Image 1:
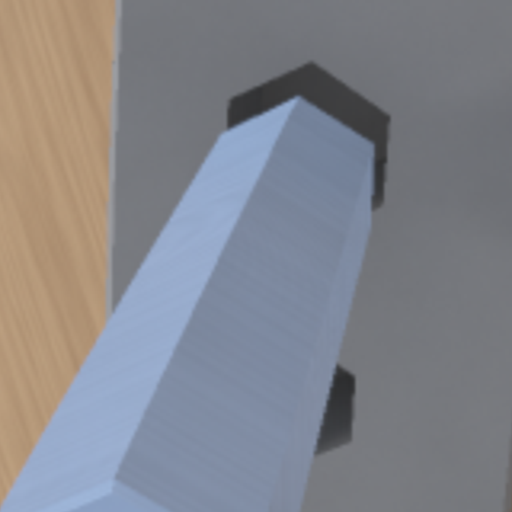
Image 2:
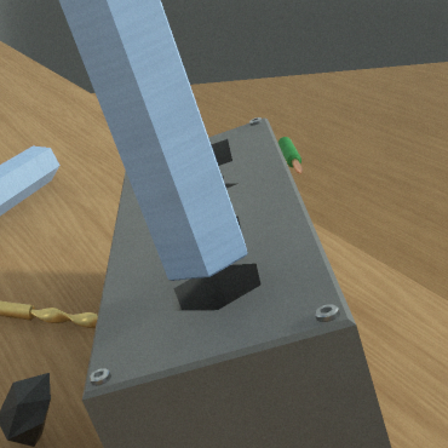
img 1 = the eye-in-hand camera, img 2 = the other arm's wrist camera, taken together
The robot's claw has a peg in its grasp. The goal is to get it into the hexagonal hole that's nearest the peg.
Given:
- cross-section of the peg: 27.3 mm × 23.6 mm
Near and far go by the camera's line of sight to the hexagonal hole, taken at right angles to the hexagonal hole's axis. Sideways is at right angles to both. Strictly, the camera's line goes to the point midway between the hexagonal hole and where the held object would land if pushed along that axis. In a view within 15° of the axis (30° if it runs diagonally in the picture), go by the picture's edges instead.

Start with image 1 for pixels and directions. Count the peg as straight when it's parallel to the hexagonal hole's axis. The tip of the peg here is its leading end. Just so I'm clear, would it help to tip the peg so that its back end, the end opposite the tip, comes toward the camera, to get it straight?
Yes
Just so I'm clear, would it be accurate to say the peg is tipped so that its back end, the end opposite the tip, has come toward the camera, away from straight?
No
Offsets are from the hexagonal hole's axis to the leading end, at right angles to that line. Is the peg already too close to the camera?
No
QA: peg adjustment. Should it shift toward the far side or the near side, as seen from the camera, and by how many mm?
Near side, 2 mm
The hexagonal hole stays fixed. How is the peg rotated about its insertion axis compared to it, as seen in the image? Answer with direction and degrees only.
counterclockwise 1.8 degrees
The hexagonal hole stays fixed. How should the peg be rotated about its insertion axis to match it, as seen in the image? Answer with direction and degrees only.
clockwise 1.8 degrees
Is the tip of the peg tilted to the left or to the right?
The tip is tilted to the left.
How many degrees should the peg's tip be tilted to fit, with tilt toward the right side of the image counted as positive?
1.7°
